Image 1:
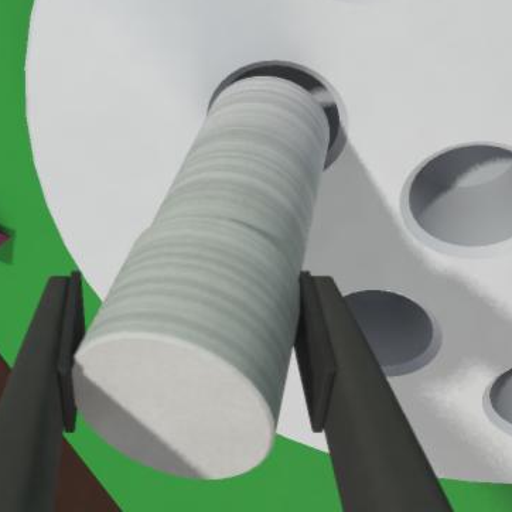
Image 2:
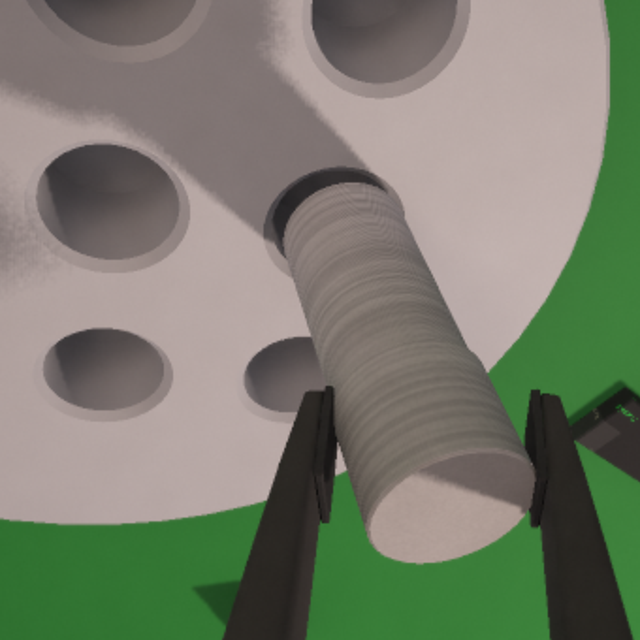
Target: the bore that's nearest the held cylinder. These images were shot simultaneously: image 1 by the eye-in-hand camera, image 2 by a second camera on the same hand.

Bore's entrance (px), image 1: (275, 125)
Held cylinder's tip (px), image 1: (267, 131)
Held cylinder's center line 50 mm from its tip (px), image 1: (211, 286)
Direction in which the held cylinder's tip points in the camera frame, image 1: [0.31, -0.54, 0.78]
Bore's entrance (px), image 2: (335, 230)
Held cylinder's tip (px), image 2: (344, 237)
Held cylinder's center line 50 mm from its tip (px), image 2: (410, 400)
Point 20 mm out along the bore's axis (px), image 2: (353, 289)
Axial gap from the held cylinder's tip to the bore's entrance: 3 mm
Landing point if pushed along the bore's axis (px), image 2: (342, 228)
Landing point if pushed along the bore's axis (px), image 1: (268, 125)

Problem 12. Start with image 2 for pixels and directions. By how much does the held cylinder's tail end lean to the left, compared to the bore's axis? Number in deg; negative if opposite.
-3

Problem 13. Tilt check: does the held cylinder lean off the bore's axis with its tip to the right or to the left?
Left
